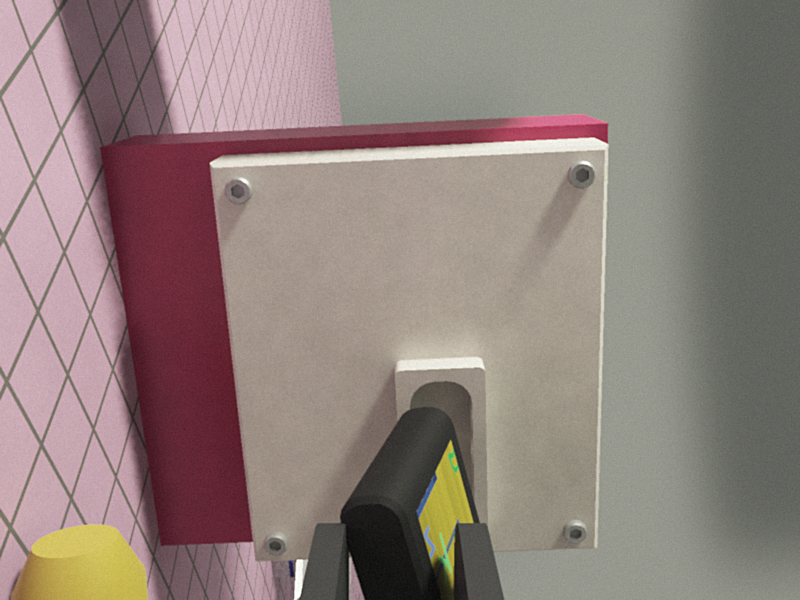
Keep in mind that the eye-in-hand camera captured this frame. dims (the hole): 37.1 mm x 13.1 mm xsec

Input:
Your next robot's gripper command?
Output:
Tilt the grasped part's back end 16° right, pivoting on its leading end. Turn it 13° clockwise, as seen from its back end. Then push it straight in.
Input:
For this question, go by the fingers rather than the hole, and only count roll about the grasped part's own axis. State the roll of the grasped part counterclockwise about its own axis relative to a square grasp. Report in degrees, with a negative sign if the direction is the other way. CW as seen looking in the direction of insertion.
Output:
16
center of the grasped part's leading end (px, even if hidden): x=443, y=485
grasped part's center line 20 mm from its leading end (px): x=418, y=541
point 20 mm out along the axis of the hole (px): x=448, y=511
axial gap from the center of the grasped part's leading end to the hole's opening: 10.1 mm
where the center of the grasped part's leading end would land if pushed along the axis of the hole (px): x=440, y=461
